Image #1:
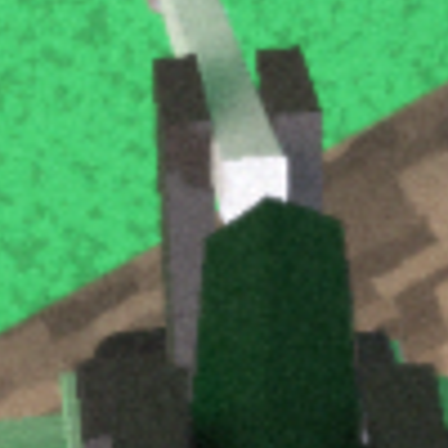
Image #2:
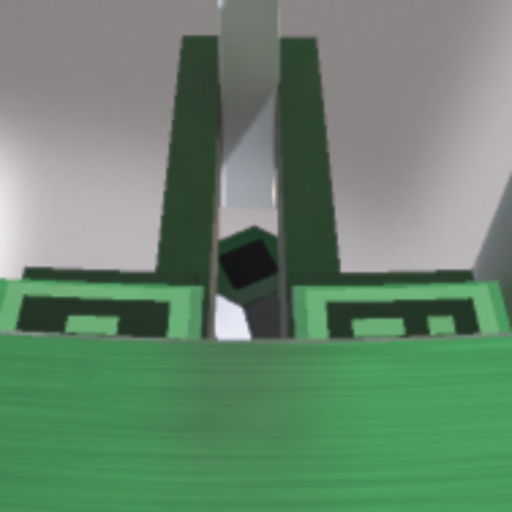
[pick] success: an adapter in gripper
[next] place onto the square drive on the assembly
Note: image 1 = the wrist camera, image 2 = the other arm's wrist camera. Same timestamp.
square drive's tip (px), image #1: [254, 189]
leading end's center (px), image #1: [279, 263]
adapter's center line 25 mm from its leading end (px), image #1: [280, 413]
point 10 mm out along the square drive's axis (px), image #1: [269, 233]
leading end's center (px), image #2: [248, 264]
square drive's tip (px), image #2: [248, 188]
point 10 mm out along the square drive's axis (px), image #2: [248, 237]
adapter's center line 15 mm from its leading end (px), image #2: [263, 323]
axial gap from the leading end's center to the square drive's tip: 16 mm
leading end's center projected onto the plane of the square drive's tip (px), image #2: [248, 189]
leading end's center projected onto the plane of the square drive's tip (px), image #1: [254, 190]
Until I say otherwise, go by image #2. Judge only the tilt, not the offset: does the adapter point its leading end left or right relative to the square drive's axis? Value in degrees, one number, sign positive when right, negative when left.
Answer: -8.8
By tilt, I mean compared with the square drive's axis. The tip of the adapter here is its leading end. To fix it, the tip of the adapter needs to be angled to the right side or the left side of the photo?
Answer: It needs to be angled to the right side.
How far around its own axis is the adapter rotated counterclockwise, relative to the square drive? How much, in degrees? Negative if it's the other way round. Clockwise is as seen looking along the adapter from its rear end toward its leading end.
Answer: -23.4
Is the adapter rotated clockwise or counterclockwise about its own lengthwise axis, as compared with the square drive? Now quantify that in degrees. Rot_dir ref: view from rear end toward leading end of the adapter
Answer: clockwise, 23.4°
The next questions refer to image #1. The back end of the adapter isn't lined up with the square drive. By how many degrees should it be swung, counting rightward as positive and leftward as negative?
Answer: +8.4°
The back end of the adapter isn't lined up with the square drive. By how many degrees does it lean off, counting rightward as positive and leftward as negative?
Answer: -8.4°
